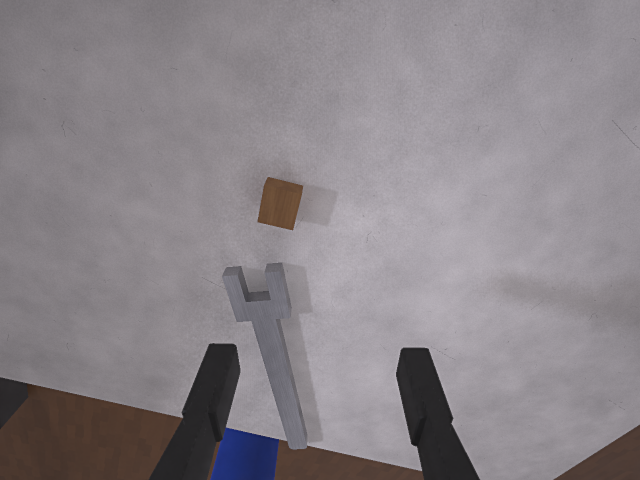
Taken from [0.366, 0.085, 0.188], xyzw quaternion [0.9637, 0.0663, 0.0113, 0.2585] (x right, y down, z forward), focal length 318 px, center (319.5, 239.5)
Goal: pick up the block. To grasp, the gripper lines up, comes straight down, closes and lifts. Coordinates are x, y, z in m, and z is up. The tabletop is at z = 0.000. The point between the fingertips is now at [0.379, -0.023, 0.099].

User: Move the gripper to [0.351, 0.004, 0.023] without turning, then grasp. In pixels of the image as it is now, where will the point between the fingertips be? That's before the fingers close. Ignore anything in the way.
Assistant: [278, 214]

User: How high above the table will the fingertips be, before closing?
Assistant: 0.023 m

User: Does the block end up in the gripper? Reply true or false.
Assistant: false

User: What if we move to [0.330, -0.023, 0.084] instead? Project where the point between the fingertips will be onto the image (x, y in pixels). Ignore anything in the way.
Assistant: [208, 322]

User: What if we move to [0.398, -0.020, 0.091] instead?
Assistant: [362, 345]

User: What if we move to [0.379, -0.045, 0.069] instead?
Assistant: [313, 341]

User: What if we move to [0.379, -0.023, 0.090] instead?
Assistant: [318, 342]
